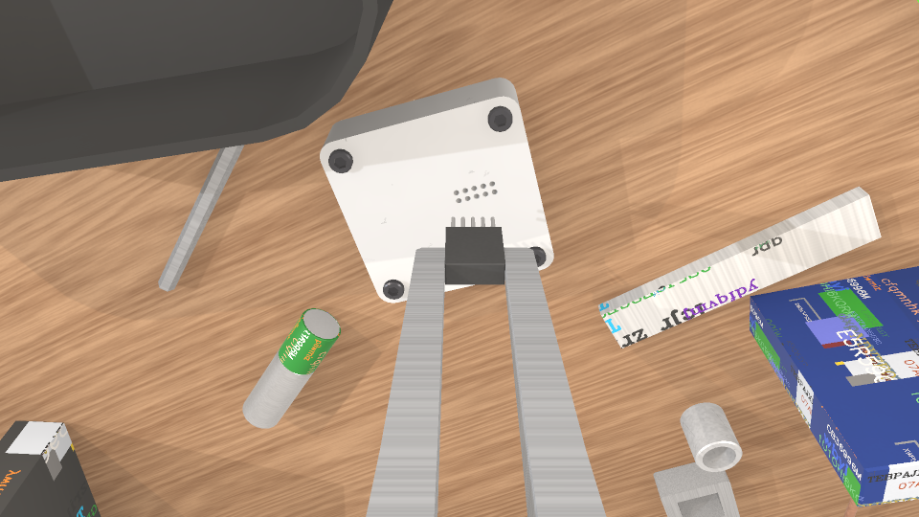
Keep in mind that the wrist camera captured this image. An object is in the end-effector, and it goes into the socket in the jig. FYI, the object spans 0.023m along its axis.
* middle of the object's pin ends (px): (472, 222)
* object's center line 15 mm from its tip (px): (474, 254)
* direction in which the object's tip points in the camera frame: [0.00, -0.56, 0.83]
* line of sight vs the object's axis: 31°
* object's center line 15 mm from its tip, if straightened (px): (473, 253)
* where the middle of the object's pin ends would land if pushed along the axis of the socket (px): (471, 198)

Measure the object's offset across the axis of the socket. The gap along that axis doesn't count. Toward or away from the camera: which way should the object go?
Toward the camera

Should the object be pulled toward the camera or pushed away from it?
pulled

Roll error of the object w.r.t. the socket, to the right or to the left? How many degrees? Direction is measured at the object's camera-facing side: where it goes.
right, 16°

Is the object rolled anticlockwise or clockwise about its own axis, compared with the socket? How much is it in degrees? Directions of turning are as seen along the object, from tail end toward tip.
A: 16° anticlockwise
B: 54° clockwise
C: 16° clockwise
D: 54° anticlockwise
C

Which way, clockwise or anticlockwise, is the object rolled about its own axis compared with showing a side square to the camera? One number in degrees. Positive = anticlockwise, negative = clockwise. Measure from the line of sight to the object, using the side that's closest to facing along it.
-3

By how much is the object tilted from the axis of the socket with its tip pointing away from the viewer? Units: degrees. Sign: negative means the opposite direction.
-1

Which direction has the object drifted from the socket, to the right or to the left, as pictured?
It has drifted to the left.
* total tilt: 1°
